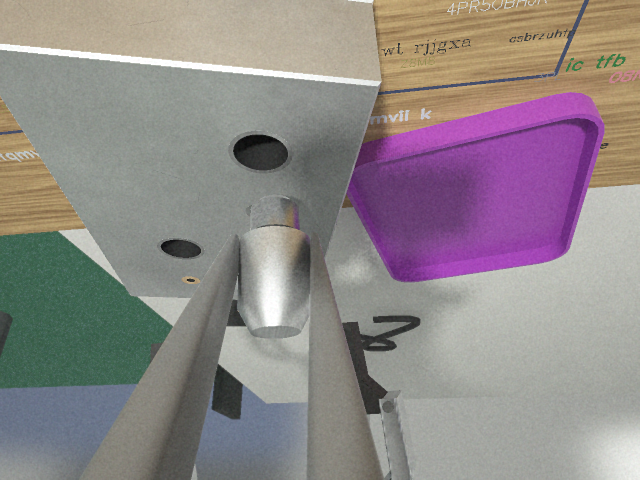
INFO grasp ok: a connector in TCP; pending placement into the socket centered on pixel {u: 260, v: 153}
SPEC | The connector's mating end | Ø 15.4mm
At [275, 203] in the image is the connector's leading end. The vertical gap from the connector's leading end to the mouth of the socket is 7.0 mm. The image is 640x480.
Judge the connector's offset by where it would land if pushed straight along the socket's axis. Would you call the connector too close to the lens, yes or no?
No
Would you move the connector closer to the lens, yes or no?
Yes
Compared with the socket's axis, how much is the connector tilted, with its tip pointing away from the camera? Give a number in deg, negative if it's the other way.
-2.7
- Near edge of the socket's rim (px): [261, 134]
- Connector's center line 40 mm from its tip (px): [275, 326]
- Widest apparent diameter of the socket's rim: 55 px
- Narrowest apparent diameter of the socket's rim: 36 px
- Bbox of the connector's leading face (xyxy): [258, 194, 291, 212]
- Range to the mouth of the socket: 13.2 cm
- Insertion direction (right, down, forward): [-0.01, -0.87, 0.49]
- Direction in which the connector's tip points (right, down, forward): [-0.05, -0.90, 0.44]
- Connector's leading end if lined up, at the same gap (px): [259, 172]
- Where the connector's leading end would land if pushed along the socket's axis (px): [275, 186]
